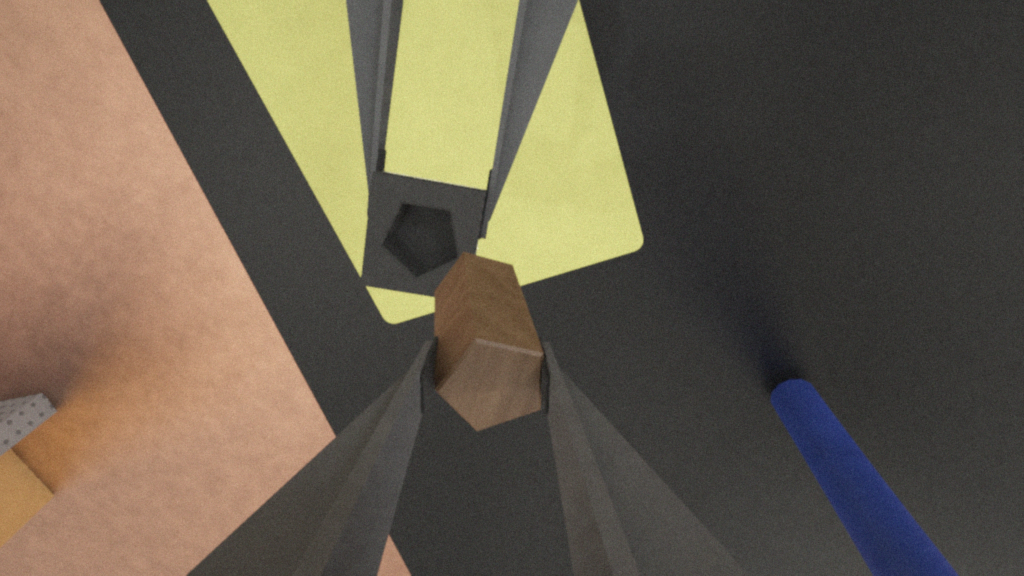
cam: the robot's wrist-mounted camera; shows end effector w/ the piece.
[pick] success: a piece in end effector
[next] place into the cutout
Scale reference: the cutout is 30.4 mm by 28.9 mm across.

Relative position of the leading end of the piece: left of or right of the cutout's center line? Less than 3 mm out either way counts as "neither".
Right
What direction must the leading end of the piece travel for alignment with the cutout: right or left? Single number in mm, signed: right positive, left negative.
-23.0
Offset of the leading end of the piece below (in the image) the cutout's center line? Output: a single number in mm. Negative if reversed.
15.5
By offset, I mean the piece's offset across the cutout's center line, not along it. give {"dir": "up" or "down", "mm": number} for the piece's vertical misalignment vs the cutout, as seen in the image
{"dir": "down", "mm": 15.5}
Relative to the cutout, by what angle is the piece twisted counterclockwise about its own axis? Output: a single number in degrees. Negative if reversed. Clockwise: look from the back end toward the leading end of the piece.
-8
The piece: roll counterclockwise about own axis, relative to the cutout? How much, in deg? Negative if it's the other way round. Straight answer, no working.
-8
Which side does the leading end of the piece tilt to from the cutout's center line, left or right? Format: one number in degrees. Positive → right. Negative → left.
-6
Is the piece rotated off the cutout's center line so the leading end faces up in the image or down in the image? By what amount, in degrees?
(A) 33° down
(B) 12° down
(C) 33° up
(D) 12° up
D
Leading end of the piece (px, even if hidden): (477, 288)
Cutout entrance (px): (421, 239)
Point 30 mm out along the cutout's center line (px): (408, 251)
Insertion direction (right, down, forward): [-0.04, -0.24, 0.97]
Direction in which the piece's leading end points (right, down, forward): [-0.15, -0.44, 0.89]
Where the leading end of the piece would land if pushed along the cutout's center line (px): (479, 277)
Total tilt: 14°
